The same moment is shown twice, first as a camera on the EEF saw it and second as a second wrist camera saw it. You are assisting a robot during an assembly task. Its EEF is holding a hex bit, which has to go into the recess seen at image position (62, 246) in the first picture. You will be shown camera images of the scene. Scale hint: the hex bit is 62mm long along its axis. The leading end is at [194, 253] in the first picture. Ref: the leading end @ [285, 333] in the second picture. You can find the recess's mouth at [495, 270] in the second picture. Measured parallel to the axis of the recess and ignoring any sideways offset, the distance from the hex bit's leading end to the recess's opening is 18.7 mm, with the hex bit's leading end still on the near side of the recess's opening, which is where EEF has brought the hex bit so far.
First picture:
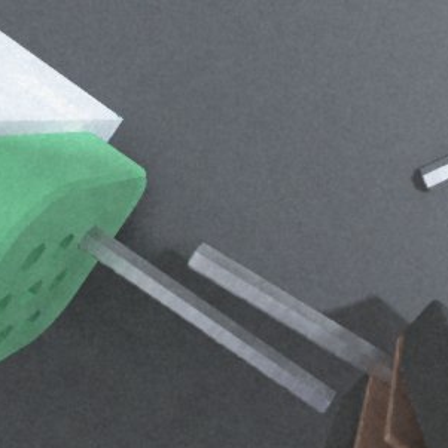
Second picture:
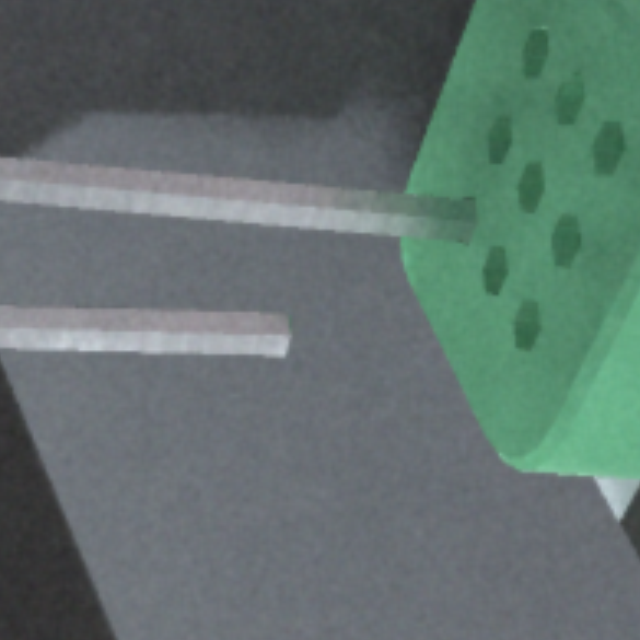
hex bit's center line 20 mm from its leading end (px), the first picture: [292, 312]
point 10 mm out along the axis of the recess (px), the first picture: [111, 279]
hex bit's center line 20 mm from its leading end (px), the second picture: [104, 328]
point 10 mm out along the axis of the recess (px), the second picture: [402, 262]
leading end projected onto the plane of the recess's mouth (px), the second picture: [451, 347]
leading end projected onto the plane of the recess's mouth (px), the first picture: [104, 190]
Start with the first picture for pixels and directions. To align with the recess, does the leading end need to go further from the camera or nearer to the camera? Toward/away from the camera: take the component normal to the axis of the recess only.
further
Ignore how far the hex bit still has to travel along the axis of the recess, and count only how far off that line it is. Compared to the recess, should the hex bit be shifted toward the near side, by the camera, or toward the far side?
Toward the far side, 3 mm.
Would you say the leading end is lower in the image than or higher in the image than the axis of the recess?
higher
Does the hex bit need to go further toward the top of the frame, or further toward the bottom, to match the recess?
Further toward the bottom
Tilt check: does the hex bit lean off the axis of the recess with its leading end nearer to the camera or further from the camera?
further
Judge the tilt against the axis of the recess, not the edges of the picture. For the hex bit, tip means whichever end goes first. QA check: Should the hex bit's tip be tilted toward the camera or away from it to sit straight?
The tip should be tilted 2° toward the camera.
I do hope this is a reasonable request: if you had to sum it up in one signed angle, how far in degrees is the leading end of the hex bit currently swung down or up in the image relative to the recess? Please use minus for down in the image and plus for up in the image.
-4°
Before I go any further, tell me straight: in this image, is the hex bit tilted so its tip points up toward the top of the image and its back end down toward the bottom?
No
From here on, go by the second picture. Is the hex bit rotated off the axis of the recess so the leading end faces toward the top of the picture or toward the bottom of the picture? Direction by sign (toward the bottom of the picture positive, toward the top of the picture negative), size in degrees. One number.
-3
